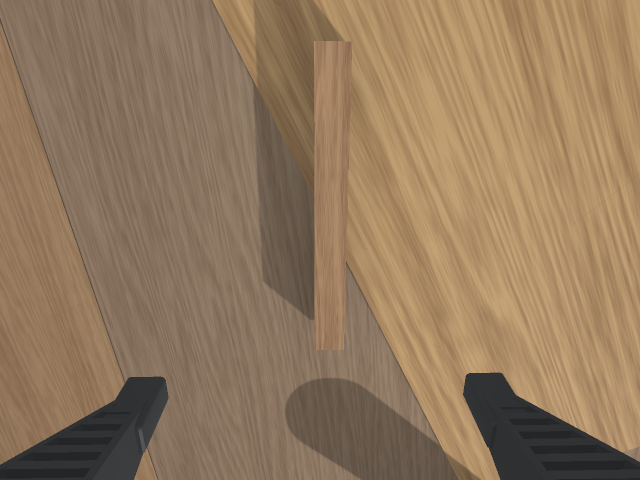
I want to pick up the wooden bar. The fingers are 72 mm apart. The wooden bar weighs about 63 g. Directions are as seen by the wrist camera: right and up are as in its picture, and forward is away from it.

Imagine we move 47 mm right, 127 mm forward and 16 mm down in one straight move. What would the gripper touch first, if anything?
Nothing
